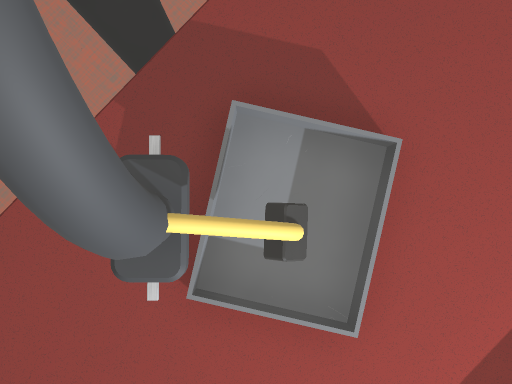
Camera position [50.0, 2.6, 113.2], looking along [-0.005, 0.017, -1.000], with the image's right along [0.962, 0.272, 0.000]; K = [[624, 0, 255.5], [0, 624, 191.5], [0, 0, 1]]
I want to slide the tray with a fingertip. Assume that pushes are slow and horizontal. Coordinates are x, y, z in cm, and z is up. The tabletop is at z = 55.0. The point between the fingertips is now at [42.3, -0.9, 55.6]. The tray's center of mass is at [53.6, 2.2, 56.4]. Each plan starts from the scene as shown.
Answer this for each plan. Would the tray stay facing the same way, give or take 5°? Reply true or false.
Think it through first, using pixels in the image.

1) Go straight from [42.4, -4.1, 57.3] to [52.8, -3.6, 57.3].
Center of mass: [292, 217]
Path: [154, 251] to [267, 278]
Looking along the push, its line passes 5.7 cm right of the center of mass.
Pushing on the right turns it counterclockwise.
Answer: false

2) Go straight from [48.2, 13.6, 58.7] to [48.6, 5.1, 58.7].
Center of mass: [292, 217]
Path: [270, 76] to [248, 170]
Looking along the push, its line passes 4.8 cm right of the center of mass.
Pushing on the right turns it counterclockwise.
Answer: false

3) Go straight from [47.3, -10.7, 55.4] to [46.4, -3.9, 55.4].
Center of mass: [292, 217]
Path: [188, 333] to [199, 259]
Looking along the push, its line passes 7.8 cm left of the center of mass.
Pushing on the left turns it clockwise.
Answer: false

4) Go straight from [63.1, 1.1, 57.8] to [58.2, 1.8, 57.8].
Center of mass: [292, 217]
Path: [393, 259] to [342, 237]
Looking along the push, its line passes 0.2 cm right of the center of mass.
That leaves almost no lever to turn it.
Answer: true

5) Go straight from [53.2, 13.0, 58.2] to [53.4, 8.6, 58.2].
Center of mass: [292, 217]
Path: [323, 99] to [312, 148]
Looking along the push, its line passes 0.2 cm left of the center of mass.
That leaves almost no lever to turn it.
Answer: true
